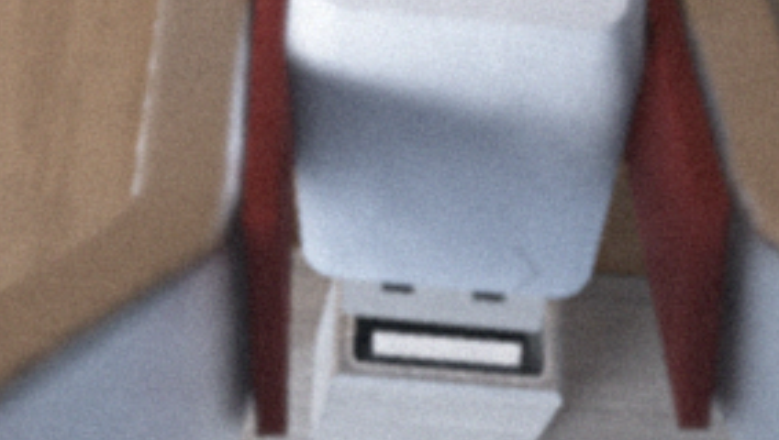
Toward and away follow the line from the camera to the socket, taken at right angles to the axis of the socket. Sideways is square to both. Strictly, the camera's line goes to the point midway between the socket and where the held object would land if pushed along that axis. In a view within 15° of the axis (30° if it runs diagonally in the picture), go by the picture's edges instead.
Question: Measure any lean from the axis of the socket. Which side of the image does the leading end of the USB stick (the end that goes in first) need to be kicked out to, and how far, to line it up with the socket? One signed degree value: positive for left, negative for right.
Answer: 6°
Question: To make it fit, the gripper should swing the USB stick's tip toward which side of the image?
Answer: Left
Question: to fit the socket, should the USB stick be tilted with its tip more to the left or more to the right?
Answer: left
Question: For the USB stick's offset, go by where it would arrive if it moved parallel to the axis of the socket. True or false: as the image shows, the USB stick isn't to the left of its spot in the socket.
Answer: False
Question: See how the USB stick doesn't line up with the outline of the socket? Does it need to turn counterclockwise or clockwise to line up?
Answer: counterclockwise
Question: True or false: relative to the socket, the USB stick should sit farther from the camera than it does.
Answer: True
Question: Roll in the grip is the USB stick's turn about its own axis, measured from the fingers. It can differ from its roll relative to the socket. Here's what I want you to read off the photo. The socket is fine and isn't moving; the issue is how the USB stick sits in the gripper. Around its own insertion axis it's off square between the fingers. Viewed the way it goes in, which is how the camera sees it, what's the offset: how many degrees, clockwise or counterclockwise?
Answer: 7 degrees clockwise
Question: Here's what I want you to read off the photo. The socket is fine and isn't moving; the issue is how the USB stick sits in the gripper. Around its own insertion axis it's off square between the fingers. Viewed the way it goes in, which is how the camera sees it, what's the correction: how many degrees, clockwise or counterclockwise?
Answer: 7 degrees counterclockwise
